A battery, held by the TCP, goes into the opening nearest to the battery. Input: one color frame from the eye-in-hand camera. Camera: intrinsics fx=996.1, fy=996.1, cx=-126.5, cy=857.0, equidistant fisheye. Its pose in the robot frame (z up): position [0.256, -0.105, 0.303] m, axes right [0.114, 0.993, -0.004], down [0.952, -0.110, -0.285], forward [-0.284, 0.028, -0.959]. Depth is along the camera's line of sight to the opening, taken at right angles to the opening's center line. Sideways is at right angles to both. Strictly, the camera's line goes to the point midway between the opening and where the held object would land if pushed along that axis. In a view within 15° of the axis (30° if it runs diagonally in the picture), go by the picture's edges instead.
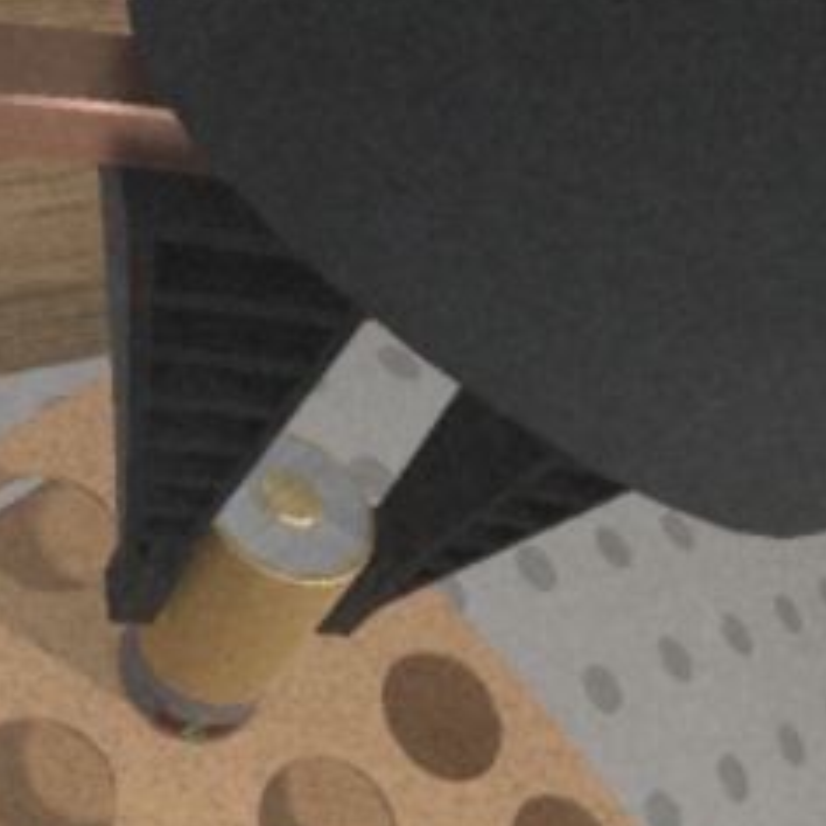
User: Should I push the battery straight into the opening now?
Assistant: Yes. It's lined up and straight, so guide it straight in.
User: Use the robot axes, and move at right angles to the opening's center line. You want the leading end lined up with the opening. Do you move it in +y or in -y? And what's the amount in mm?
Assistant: -y, 0.2 mm
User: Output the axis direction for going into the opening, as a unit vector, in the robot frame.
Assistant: [0.00, 0.00, -1.00]
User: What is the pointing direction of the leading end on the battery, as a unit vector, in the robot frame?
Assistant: [0.00, 0.00, -1.00]
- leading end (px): (189, 669)
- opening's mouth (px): (188, 671)
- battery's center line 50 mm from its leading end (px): (289, 500)
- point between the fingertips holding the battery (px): (231, 603)
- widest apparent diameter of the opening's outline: 155 px
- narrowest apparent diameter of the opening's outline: 129 px
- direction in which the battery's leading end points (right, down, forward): [0.00, 0.29, 0.96]
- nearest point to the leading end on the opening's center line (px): (189, 670)
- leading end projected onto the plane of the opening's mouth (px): (189, 670)
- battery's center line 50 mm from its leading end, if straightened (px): (290, 501)
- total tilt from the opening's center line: 0°
